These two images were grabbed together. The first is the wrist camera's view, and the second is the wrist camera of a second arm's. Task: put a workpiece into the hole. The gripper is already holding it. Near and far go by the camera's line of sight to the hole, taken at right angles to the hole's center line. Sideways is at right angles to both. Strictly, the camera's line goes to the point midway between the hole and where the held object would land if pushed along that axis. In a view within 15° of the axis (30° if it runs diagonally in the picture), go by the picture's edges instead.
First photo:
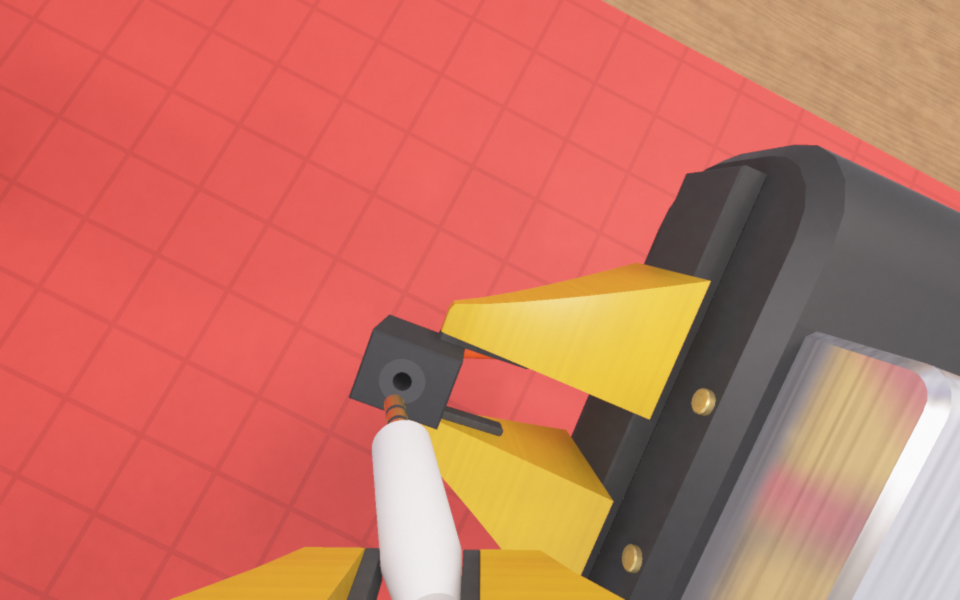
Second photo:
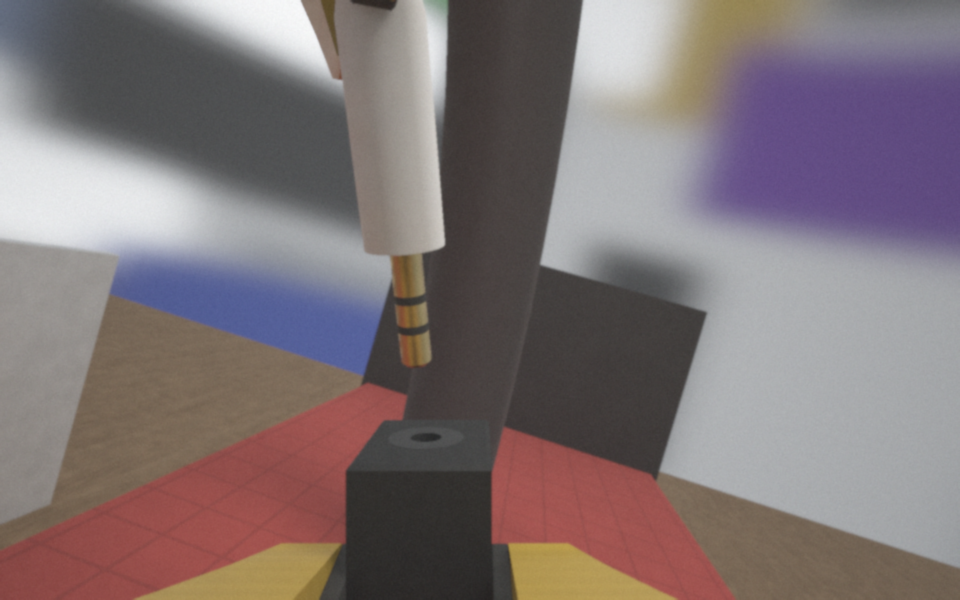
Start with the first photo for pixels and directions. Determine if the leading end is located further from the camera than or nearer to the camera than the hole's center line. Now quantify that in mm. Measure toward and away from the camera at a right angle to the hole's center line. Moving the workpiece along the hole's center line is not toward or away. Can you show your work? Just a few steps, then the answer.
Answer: The first photo: leading end at (393, 402), hole at (402, 381)
The second photo: leading end at (417, 363), hole at (426, 437)
Let g be the gap along the axis, d the offset away from the first photo's camera, and s the offset to the right in the first photo
s ≈ 0.4 mm
In the first photo it looks 3.8 mm out along the axis: 0.33 g + 0.94 d - 0.01 s = 3.8
In the second photo it looks 8.5 mm out along the axis: 0.96 g + 0.06 d - 0.27 s = 8.5
Solving: g = 8.9 mm, d = 0.9 mm
Answer: 0.9 mm further

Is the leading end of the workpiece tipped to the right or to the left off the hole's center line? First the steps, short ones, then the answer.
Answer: Leading end at (393, 402)
30 mm back along its center line: (414, 520)
If it were straight, that would be at (348, 489)
The difference has a component of 73.7 px to the right
At about 8.46 px/mm, that's 73.7 / 8.46 = 8.7 mm
Its rear end leans asin(8.7 / 30) = 17° that way, so its leading end points to the left
Answer: Left

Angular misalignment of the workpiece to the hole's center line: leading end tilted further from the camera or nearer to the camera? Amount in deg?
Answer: 1° nearer

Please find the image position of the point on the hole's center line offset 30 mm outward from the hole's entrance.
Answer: (366, 447)

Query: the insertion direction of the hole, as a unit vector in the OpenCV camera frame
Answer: [0.00, -0.13, 0.99]

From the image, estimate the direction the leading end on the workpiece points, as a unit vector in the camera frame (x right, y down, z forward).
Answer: [-0.24, -0.28, 0.93]

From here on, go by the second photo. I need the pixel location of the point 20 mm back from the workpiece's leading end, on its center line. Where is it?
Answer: (399, 191)

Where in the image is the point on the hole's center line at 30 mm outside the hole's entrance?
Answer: (425, 184)

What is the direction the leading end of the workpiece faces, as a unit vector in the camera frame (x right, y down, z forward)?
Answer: [0.06, 0.95, 0.30]

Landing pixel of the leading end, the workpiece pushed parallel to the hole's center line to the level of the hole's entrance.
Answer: (417, 438)

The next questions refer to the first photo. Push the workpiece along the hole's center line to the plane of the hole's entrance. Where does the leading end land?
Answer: (401, 386)

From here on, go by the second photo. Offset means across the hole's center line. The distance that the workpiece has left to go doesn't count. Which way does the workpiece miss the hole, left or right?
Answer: left

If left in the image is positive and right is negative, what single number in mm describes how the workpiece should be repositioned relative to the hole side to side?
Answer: -1.1 mm
